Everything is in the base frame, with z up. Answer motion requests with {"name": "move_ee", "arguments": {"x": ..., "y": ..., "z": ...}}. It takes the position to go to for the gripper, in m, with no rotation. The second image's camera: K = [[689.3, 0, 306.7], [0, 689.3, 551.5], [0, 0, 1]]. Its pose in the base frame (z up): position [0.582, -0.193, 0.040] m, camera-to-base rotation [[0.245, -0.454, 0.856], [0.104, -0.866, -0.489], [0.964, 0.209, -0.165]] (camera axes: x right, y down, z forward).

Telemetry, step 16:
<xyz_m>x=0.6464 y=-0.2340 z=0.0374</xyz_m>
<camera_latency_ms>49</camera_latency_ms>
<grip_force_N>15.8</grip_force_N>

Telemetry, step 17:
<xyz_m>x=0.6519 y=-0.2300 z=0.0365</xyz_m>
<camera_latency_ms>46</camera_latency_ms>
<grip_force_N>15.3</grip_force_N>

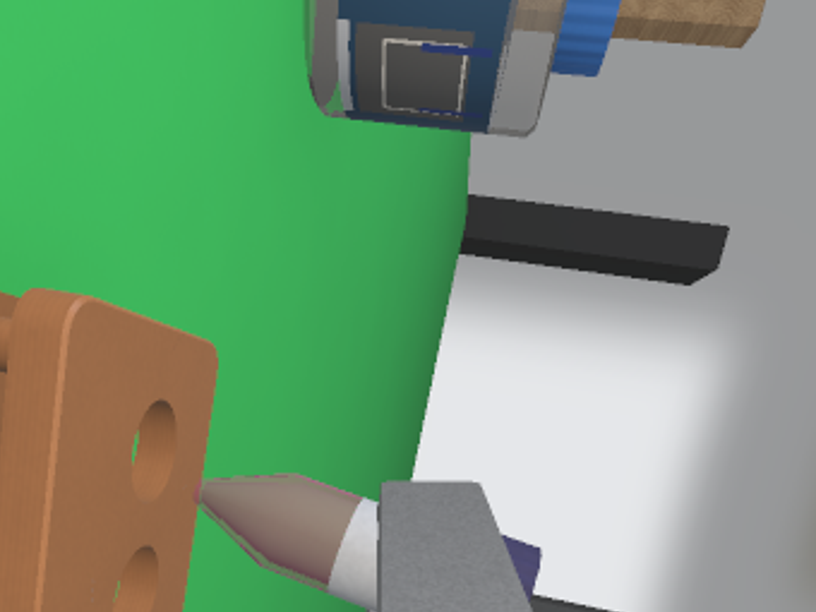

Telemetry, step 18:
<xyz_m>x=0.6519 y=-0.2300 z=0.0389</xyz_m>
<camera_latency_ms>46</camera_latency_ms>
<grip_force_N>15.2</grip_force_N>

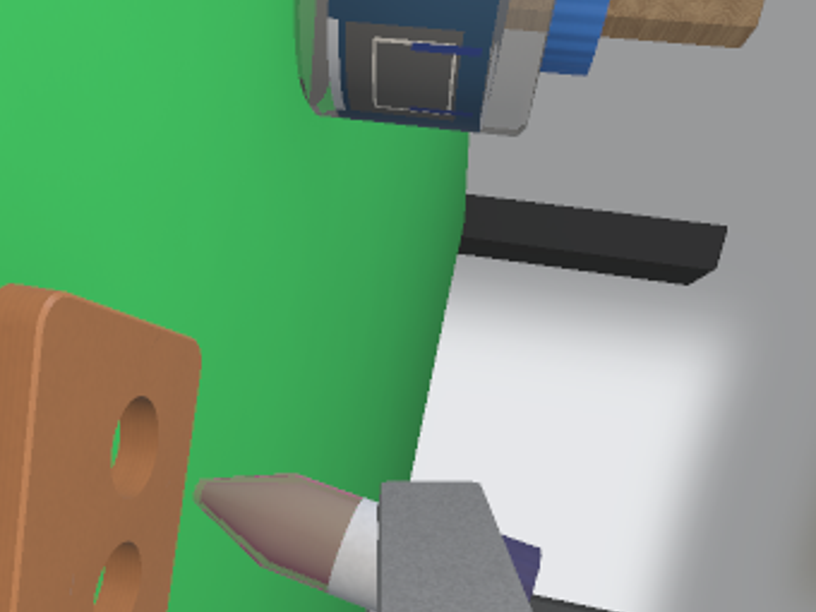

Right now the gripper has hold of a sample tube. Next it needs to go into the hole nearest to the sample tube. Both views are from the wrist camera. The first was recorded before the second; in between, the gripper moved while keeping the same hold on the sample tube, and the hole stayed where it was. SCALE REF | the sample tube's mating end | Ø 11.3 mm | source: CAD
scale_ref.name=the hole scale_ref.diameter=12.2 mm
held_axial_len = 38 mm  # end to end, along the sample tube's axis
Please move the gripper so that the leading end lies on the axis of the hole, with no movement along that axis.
{"name": "move_ee", "arguments": {"x": 0.6533, "y": -0.2270, "z": 0.0389}}
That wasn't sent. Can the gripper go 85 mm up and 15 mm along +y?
{"name": "move_ee", "arguments": {"x": 0.6519, "y": -0.2150, "z": 0.1239}}
